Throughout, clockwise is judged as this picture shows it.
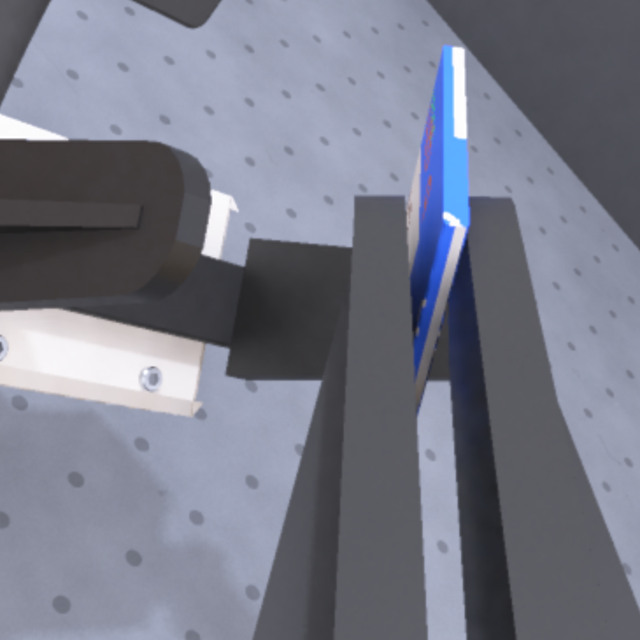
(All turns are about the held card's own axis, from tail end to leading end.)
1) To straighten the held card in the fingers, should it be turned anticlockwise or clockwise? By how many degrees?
Anticlockwise, 9°
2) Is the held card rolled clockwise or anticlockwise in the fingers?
Clockwise
